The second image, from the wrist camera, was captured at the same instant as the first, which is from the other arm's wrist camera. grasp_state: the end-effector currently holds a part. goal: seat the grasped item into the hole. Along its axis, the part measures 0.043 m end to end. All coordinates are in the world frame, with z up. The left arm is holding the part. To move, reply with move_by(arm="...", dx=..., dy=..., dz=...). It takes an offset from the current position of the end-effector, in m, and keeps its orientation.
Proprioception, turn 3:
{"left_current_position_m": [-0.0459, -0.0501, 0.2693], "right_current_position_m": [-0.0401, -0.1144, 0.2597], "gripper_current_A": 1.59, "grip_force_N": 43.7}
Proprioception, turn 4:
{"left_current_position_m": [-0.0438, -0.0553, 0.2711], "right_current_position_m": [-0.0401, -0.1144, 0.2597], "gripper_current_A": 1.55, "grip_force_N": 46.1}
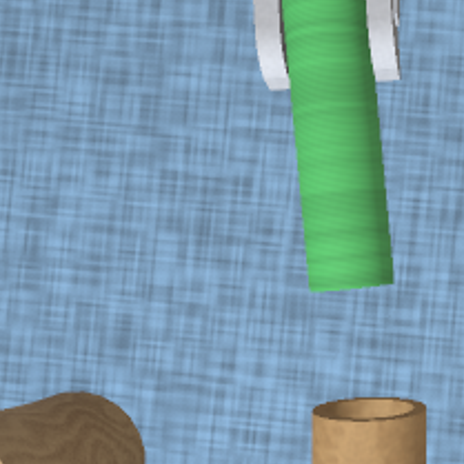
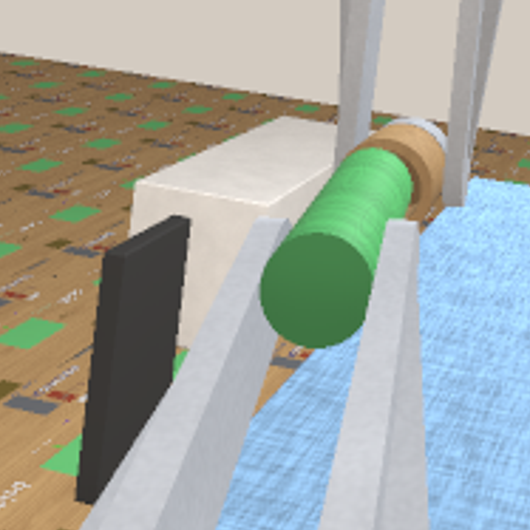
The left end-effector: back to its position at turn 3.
move_by(arm="left", dx=-0.0021, dy=0.0052, dz=-0.0018)
